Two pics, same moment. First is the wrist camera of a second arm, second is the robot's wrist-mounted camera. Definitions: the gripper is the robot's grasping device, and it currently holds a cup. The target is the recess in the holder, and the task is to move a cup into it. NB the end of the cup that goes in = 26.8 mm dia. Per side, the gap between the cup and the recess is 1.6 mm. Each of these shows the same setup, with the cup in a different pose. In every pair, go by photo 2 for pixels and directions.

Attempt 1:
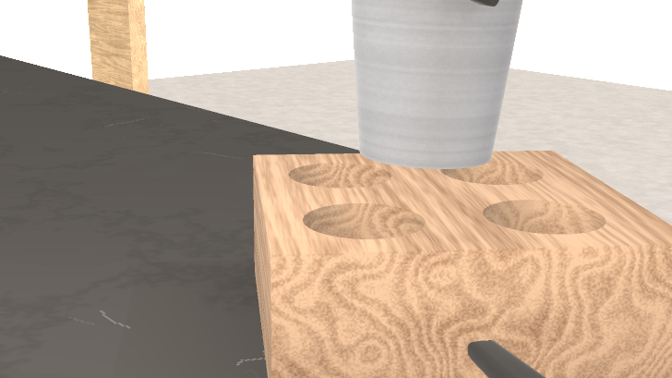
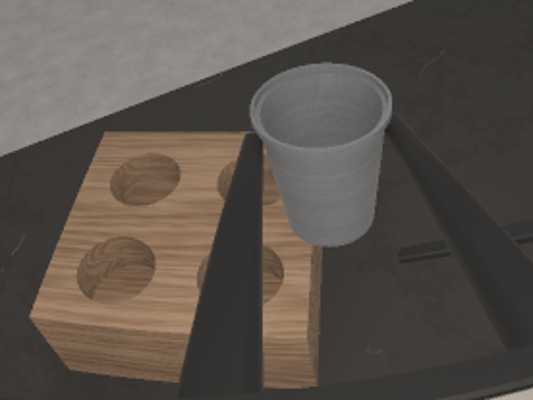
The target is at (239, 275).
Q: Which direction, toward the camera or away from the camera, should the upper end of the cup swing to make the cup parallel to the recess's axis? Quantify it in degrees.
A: Toward, 1°
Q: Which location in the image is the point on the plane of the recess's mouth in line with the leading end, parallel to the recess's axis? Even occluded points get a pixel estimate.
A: (335, 258)

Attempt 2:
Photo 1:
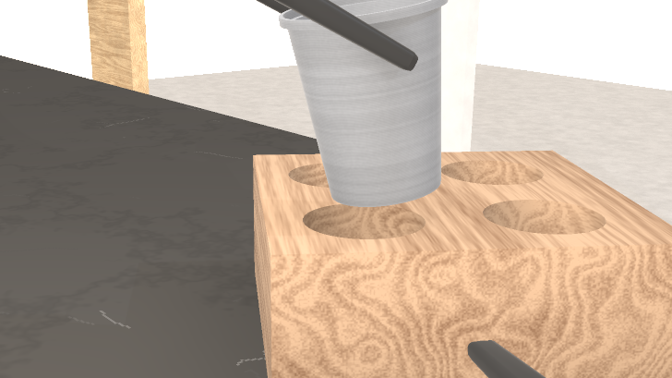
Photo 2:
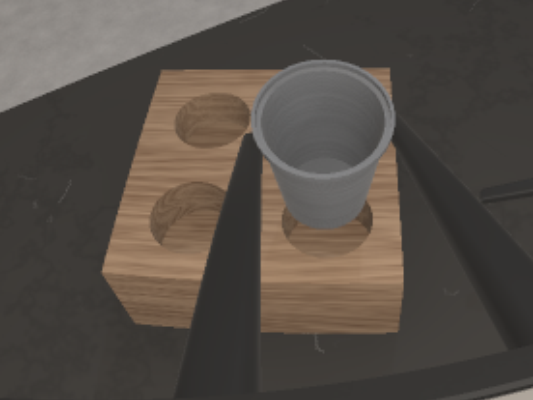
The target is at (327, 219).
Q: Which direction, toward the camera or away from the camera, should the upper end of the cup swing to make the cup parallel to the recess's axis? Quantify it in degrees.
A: Away, 9°
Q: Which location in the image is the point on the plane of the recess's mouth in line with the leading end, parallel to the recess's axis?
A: (326, 206)

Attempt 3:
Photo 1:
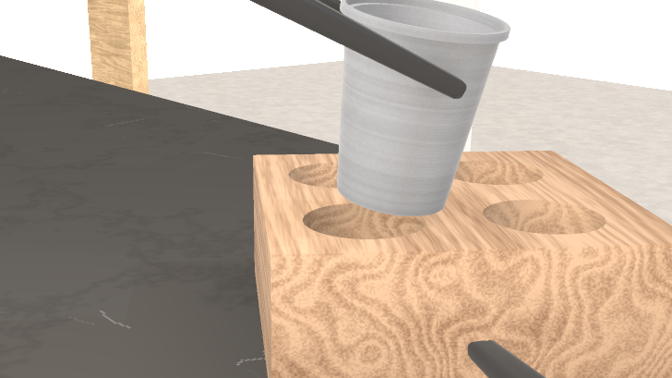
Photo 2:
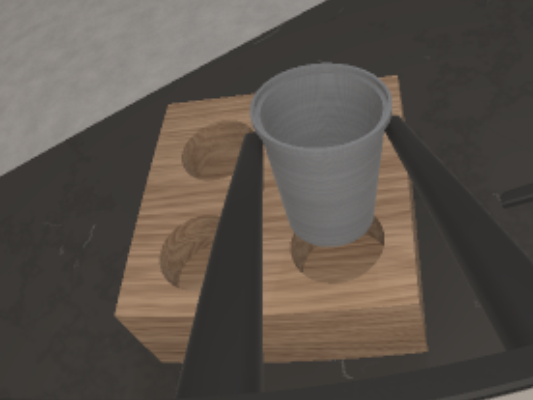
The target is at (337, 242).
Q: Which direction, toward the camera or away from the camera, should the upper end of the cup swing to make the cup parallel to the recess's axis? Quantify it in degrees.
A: Toward, 5°
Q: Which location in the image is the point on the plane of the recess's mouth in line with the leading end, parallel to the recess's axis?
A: (334, 225)

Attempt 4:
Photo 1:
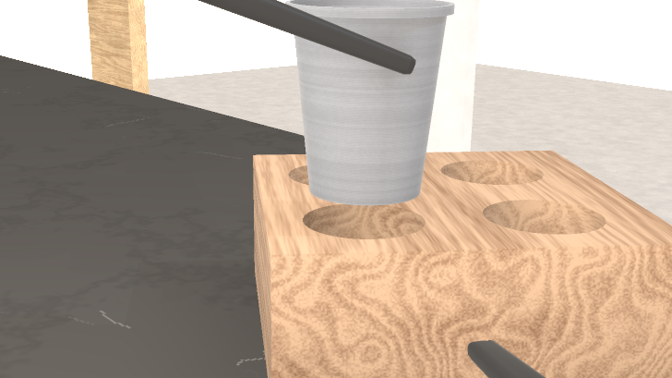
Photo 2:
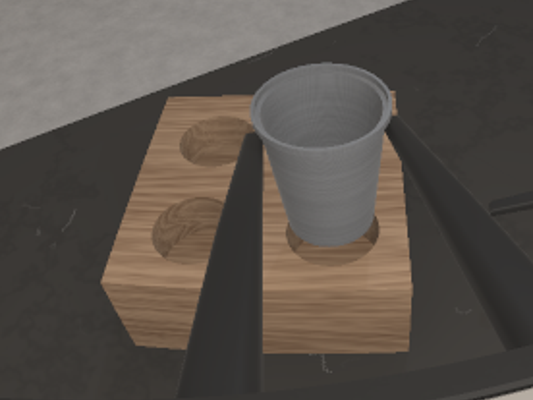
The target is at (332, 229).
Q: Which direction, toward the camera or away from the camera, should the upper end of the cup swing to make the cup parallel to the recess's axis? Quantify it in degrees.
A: 0°
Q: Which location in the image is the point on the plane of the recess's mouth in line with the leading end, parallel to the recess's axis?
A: (332, 229)
